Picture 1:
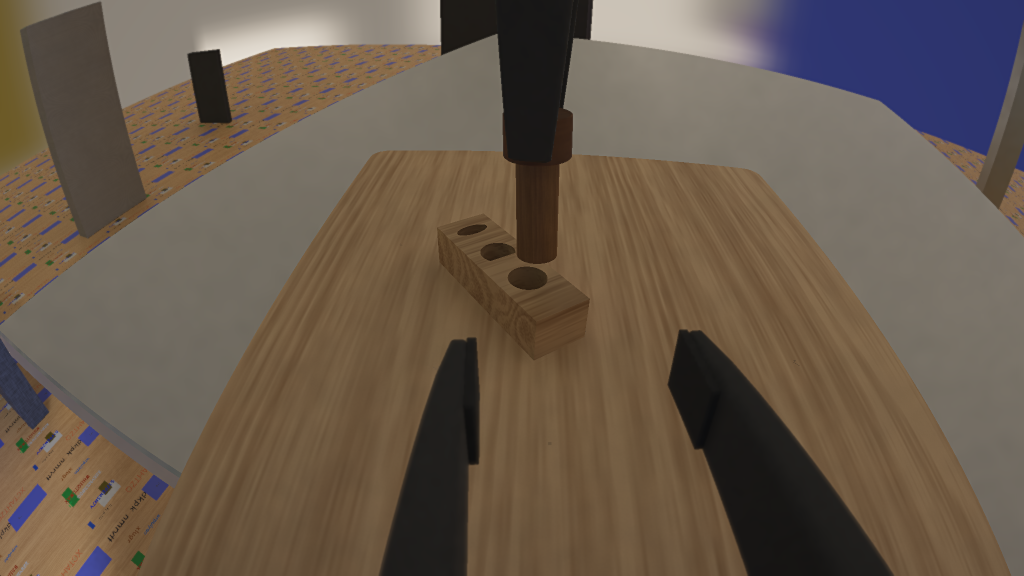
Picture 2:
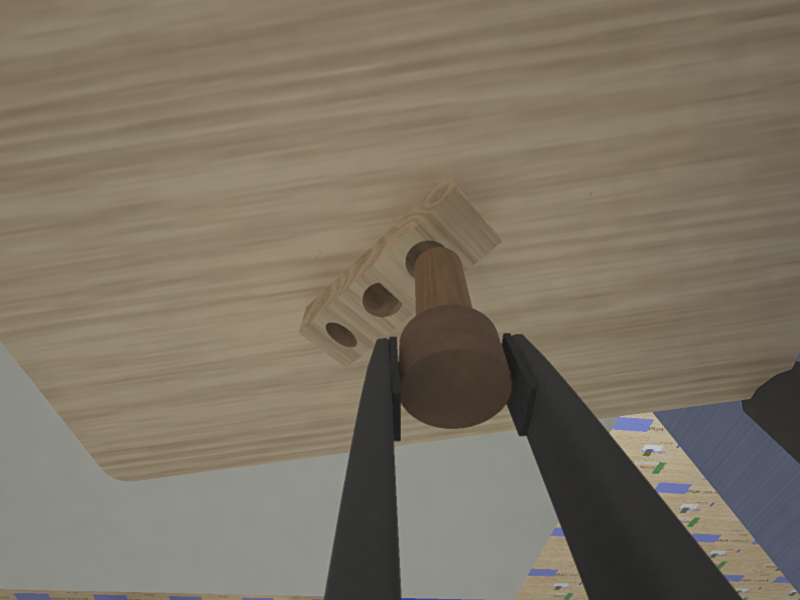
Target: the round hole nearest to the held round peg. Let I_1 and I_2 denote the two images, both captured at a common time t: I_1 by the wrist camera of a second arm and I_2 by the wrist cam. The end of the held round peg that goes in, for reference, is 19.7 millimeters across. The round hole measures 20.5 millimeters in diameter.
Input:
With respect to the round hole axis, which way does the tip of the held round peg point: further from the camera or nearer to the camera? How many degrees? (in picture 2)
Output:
1° nearer

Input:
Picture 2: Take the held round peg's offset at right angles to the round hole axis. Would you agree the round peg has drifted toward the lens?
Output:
Yes

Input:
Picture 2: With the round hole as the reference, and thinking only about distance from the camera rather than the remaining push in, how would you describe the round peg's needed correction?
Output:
Further from the camera

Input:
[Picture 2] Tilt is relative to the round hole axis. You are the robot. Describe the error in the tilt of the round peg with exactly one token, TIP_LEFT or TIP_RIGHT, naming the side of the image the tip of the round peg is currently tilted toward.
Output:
TIP_RIGHT

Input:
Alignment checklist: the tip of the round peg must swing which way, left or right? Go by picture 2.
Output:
left
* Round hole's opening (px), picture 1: (527, 277)
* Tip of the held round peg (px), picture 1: (536, 254)
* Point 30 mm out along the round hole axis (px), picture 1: (530, 226)
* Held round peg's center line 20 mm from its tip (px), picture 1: (537, 216)
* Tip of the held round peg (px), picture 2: (438, 268)
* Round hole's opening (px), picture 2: (427, 261)
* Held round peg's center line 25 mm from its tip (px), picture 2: (442, 301)
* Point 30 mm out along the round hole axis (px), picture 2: (436, 293)
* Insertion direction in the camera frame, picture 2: [-0.04, -0.50, 0.87]
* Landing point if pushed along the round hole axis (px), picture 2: (433, 252)
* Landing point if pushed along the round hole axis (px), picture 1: (535, 281)
